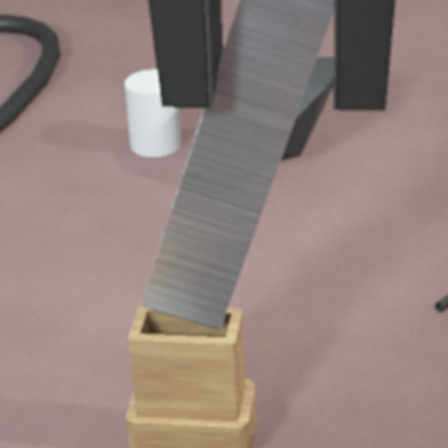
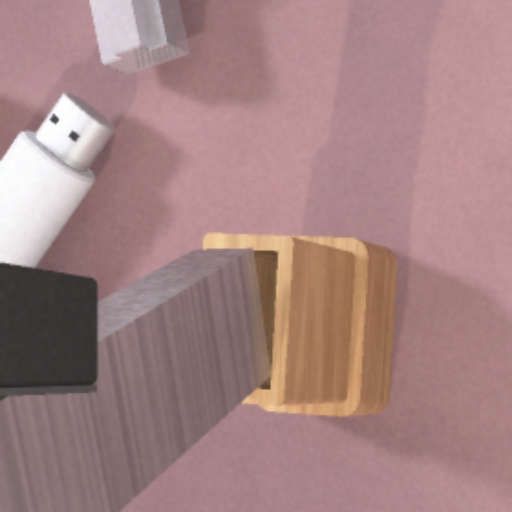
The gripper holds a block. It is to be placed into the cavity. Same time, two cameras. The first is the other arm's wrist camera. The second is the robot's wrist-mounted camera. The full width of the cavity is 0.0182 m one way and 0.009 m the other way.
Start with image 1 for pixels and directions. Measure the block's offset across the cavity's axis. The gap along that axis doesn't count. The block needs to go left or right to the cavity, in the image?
Right
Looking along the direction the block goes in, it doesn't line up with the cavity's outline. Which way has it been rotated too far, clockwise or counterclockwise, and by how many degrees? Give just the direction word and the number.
counterclockwise 3
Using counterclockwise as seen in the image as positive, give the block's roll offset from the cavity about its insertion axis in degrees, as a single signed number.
3
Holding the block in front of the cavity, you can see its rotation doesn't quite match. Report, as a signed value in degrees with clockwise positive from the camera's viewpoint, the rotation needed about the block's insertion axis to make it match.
+3 degrees
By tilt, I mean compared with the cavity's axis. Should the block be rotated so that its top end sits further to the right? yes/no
no
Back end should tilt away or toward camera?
toward
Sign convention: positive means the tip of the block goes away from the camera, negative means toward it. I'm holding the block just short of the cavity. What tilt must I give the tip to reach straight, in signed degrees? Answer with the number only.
2
